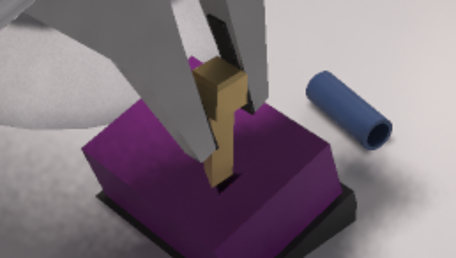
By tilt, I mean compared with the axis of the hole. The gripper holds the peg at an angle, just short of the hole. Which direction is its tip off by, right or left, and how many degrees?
Left, 16.0 degrees
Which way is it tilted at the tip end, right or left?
left
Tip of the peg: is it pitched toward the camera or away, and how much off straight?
Toward, 4.5°
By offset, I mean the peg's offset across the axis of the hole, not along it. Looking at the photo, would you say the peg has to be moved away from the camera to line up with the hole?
Yes
